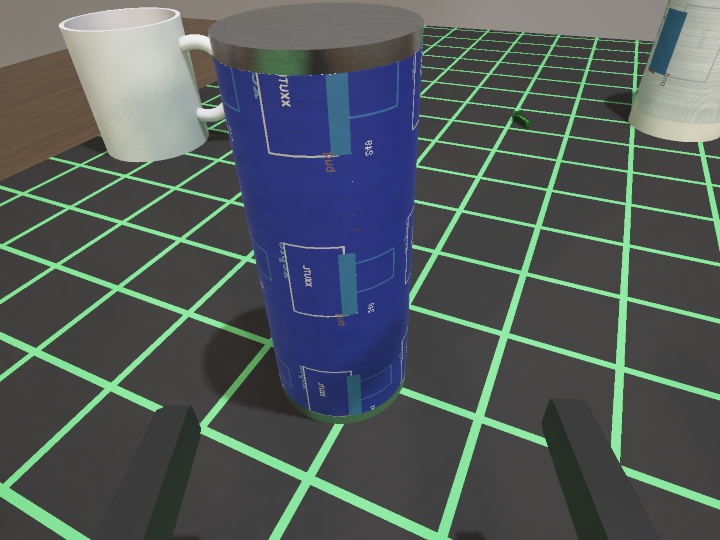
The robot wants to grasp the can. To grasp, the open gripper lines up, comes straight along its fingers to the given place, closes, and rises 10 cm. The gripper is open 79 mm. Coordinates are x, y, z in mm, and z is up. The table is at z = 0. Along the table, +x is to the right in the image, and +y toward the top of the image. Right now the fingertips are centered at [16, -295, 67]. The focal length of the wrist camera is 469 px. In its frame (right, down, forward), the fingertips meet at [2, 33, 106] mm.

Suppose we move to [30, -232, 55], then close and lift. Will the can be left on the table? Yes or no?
Yes

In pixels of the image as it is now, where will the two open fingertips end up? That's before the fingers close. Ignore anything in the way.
[294, 279] and [522, 274]
